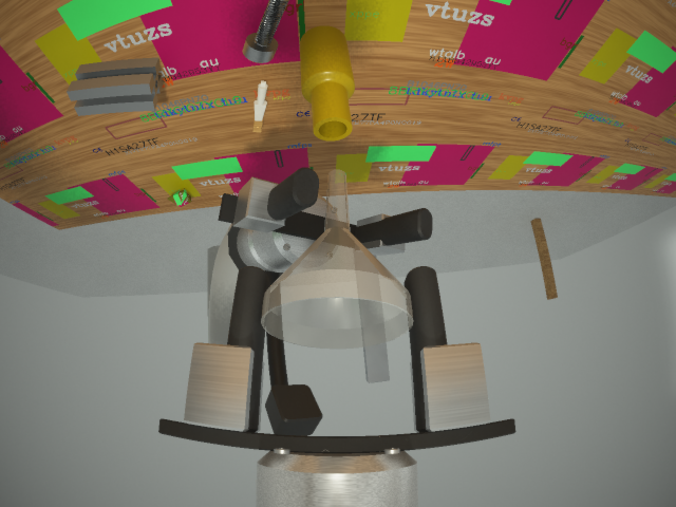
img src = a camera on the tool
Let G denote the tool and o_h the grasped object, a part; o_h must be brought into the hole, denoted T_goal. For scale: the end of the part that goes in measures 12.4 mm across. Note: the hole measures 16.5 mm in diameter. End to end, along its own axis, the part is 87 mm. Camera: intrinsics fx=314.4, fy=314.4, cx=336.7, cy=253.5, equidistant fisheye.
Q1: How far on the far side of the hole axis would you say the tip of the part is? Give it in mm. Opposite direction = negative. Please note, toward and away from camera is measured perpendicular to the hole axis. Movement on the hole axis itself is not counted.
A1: 4.7

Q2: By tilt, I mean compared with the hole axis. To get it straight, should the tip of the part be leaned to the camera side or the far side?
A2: Lean it 18.1° to the camera side.

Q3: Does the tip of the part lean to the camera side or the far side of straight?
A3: It leans to the far side, by 18.1°.

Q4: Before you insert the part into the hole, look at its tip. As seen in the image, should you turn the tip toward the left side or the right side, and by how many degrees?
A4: The left side, 4.0 degrees
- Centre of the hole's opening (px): (332, 129)
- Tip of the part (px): (337, 175)
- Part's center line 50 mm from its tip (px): (337, 251)
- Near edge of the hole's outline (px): (331, 121)
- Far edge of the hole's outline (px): (333, 137)
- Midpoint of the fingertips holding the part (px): (337, 276)
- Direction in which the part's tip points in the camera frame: [0.00, -0.84, 0.54]
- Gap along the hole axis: 28.9 mm
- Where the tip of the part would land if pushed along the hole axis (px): (332, 134)
